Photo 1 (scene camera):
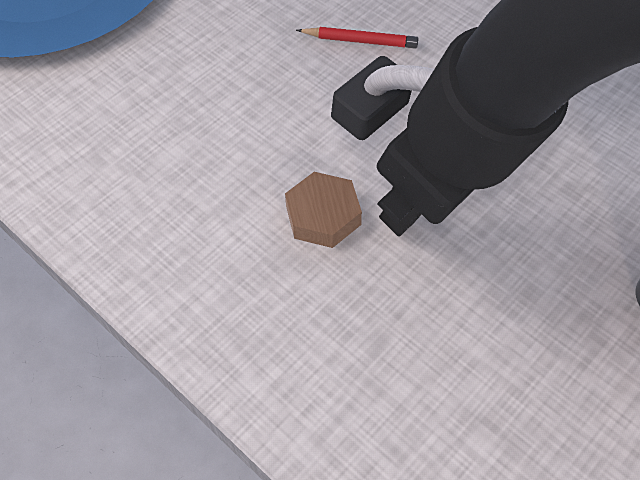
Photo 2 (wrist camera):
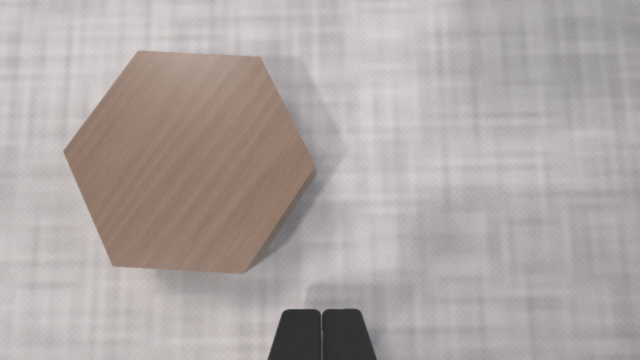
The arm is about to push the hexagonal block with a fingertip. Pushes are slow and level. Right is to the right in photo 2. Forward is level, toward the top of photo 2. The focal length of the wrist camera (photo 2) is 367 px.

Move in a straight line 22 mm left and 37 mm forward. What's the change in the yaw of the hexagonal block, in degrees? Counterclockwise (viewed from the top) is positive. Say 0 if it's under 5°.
0

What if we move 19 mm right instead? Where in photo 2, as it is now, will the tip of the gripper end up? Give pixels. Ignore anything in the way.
(402, 348)

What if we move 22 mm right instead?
(416, 349)
